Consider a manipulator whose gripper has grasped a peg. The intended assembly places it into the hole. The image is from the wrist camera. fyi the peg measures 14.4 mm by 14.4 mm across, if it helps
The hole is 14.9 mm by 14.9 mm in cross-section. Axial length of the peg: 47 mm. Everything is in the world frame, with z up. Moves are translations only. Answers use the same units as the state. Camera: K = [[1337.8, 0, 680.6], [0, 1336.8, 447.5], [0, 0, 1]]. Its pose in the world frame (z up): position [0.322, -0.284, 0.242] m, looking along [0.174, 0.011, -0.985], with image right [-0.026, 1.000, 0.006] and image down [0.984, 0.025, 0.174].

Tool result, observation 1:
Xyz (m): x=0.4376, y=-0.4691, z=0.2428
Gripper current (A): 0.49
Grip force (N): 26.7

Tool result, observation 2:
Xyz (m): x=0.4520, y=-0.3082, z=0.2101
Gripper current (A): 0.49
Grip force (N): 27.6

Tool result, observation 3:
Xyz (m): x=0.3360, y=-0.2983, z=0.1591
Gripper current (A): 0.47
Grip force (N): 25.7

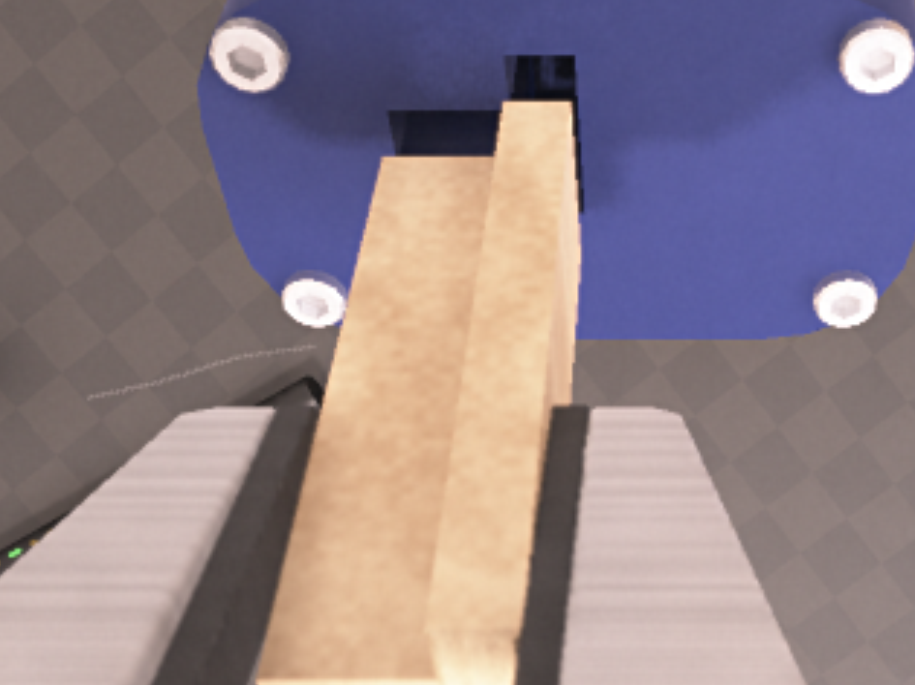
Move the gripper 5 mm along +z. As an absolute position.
x=0.3360, y=-0.2983, z=0.1641
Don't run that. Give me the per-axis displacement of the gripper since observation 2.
x=-0.1160, y=0.0099, z=-0.0510
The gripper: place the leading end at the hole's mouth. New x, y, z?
x=0.3328, y=-0.2986, z=0.1551
